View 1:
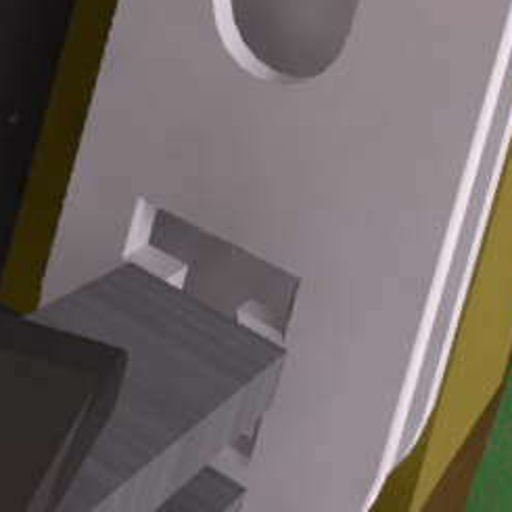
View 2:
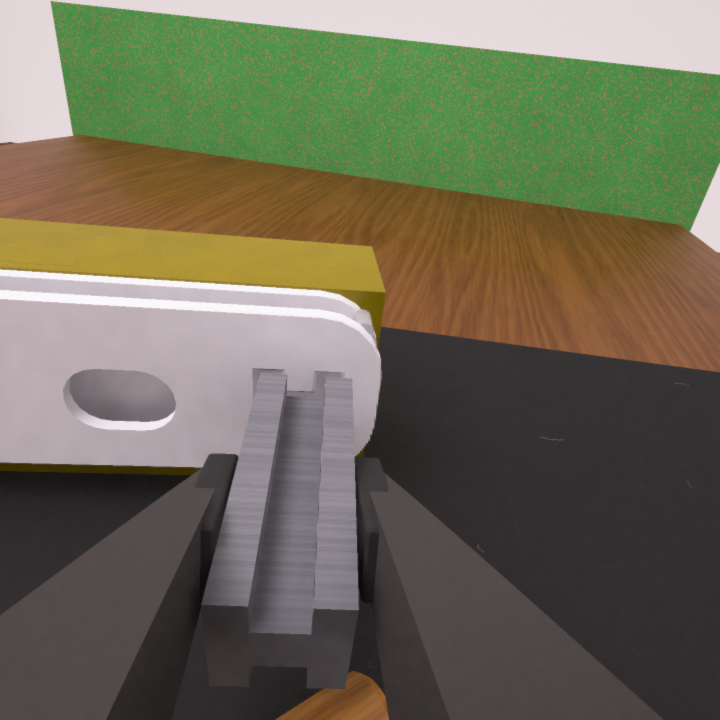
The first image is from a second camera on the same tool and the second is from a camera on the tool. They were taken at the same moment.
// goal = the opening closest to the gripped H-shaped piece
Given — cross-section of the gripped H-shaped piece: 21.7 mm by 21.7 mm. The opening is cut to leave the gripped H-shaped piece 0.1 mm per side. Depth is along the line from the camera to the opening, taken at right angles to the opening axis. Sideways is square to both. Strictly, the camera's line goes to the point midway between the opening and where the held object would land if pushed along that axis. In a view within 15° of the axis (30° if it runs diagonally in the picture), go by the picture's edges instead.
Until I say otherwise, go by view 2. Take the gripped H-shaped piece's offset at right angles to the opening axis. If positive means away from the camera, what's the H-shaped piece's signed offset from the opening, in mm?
-4.9 mm
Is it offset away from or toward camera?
Toward
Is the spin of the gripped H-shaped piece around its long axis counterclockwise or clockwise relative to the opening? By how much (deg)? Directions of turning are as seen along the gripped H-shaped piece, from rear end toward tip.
0°
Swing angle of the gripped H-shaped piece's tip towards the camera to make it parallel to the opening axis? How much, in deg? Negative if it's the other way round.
-1
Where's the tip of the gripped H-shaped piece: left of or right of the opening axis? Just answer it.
Right
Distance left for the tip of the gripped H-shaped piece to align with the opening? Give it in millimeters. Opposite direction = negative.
+1.8
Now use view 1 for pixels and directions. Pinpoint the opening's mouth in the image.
[191, 329]
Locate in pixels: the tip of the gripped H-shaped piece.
[178, 398]
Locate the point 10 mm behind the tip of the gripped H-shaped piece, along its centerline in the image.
[118, 444]
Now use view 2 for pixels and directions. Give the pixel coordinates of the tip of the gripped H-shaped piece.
[304, 411]
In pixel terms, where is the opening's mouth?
[297, 407]
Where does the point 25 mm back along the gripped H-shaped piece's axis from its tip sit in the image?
[296, 486]
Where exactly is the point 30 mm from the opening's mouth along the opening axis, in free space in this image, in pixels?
[293, 489]
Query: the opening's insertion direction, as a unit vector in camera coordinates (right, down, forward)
[-0.08, -0.51, 0.86]
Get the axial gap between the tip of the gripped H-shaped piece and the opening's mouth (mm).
8.4
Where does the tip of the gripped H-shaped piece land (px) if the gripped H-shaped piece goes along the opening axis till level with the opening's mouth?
[305, 392]
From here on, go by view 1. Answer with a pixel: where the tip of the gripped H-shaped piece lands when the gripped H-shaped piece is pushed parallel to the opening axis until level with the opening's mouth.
[221, 362]
